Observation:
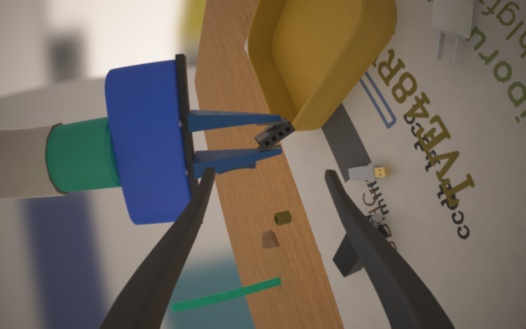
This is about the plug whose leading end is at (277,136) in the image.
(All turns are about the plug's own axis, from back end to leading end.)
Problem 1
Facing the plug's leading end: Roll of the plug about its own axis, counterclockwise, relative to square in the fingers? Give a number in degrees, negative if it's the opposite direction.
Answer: 30
